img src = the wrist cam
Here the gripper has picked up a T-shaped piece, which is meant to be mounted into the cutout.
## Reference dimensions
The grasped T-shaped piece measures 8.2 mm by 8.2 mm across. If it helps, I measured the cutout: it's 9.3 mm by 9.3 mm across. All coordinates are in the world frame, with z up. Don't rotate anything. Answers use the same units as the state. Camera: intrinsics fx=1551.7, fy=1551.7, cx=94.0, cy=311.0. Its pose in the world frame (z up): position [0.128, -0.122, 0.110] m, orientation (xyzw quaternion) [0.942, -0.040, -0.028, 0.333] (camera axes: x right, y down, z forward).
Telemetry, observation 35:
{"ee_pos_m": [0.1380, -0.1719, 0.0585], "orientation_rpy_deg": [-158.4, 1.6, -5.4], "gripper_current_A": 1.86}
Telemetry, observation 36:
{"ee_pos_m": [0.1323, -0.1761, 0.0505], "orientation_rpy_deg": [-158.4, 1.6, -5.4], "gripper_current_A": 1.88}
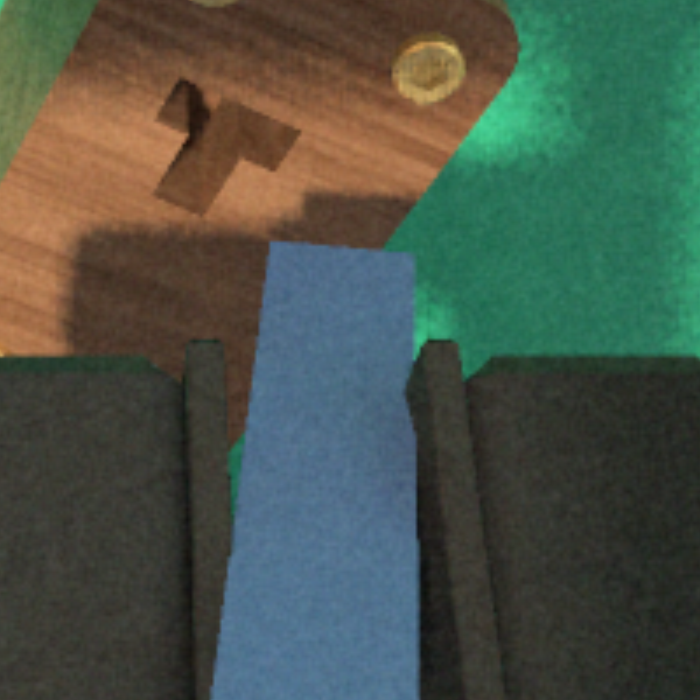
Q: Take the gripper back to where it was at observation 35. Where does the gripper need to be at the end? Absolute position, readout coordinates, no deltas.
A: [0.1380, -0.1719, 0.0585]
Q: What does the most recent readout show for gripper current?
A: 1.88 A
